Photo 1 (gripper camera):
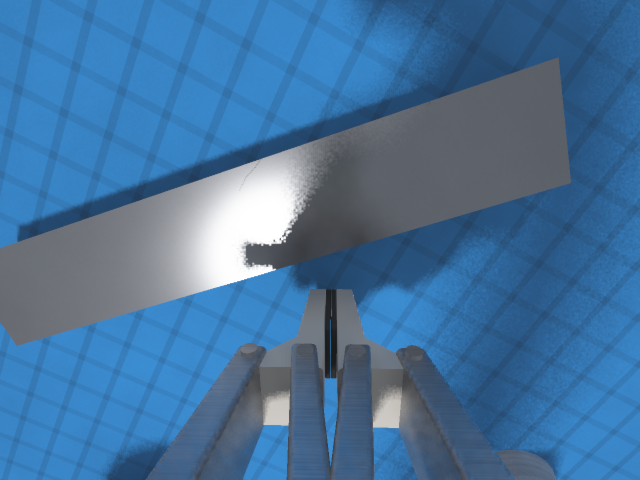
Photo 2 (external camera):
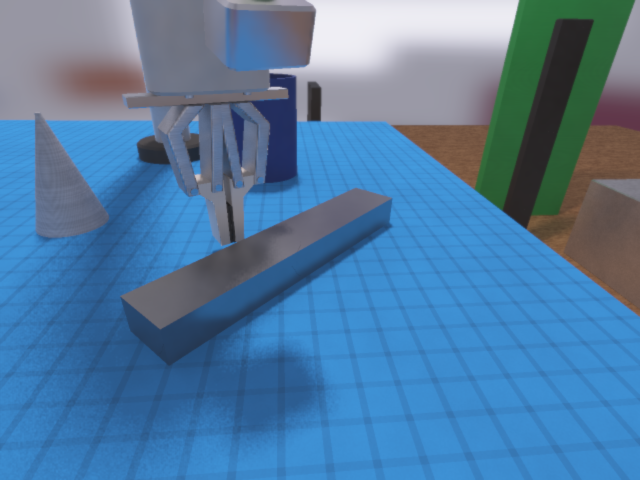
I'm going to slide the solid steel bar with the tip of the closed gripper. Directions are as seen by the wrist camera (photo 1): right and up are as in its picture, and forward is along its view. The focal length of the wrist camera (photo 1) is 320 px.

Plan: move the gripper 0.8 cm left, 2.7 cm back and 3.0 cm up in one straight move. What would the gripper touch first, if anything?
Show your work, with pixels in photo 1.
Path of the gripper's tip: (331, 310) to (310, 237)
Height above the table: 1.1 cm to 2.9 cm
After 1.8 cm, a finger hits the solid steel bar at (299, 262).
Answer: The solid steel bar

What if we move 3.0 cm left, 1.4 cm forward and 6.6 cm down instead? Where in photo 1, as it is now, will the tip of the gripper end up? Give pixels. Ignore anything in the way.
(262, 450)
